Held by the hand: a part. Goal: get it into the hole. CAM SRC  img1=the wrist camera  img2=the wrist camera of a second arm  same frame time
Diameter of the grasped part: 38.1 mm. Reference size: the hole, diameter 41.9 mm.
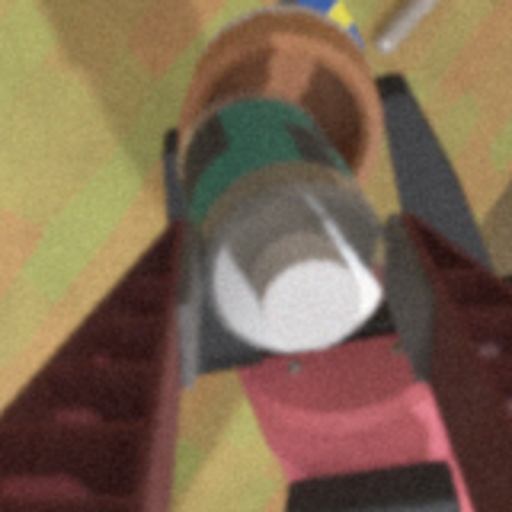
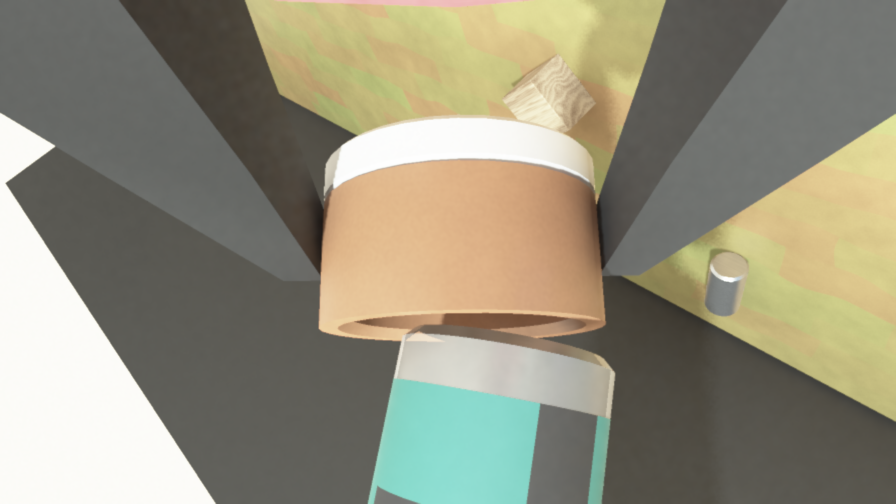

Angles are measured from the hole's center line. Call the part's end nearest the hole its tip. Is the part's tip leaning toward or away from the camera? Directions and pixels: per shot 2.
It's leaning away from the camera.

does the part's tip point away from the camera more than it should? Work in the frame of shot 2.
yes

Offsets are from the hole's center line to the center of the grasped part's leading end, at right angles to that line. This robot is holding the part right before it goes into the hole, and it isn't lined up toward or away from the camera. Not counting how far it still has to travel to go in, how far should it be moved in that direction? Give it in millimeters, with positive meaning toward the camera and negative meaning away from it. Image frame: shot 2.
-2.7 mm

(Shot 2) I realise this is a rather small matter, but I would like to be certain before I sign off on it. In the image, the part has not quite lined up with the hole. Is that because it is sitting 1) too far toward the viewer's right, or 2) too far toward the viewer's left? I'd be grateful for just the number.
1

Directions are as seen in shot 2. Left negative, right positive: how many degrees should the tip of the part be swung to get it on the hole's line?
-11°

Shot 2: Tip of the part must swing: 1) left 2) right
1

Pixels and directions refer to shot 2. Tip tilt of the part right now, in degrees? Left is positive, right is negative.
-11°
